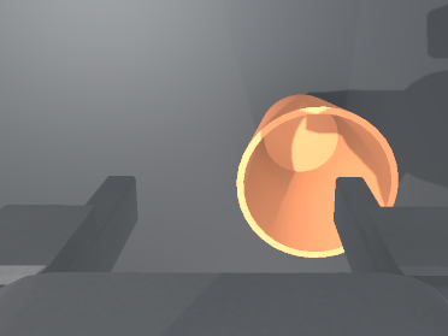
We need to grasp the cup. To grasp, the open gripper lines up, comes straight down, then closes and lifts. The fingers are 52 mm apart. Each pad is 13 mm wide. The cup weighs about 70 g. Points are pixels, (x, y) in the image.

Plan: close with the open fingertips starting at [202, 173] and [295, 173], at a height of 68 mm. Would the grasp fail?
No
